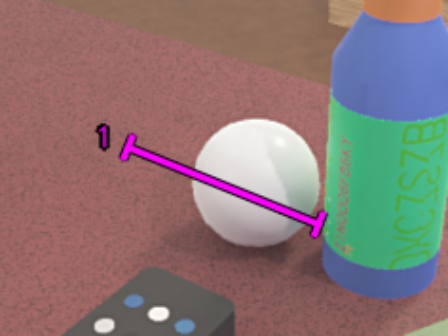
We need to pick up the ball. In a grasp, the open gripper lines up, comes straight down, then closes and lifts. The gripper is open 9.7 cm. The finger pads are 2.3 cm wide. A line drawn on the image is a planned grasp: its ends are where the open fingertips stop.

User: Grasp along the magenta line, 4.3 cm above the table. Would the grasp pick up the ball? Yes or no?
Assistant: No
